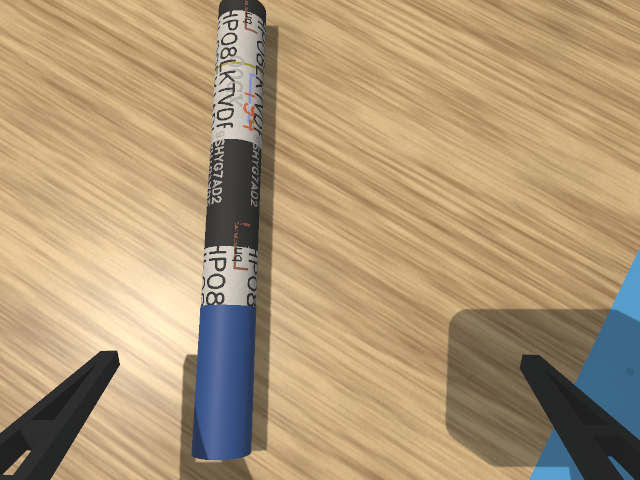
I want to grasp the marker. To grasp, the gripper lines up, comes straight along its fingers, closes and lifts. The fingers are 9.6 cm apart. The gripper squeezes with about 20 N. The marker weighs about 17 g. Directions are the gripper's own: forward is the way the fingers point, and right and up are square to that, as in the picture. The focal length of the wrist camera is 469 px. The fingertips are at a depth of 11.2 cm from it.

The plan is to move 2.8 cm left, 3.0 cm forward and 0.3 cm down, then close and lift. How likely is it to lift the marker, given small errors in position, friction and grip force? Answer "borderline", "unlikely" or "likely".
likely

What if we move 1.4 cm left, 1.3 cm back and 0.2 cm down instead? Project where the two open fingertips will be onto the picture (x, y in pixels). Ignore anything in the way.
(30, 400) and (476, 405)

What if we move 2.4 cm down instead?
(133, 434) and (505, 437)
